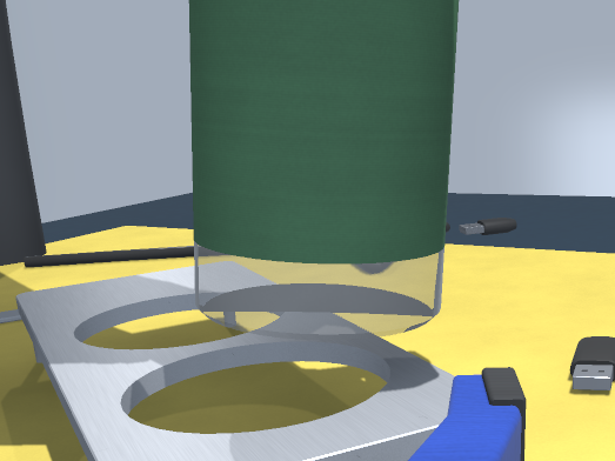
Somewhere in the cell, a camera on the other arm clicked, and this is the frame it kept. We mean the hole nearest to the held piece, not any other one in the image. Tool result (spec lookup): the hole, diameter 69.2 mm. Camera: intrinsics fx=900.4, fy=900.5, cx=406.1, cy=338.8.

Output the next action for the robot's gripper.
Swing the held piece's top 6 degrees left, pivoting on its leading end. Move the held piece 18 mm left and 9 mm to the near side. Then push it straight in.
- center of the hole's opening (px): [258, 381]
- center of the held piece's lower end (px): [319, 308]
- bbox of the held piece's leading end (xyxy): [203, 283, 431, 340]
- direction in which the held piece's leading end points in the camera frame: [-0.05, 0.96, 0.28]
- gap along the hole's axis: 15 mm
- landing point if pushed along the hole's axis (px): [324, 362]
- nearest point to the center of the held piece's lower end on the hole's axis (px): [251, 324]
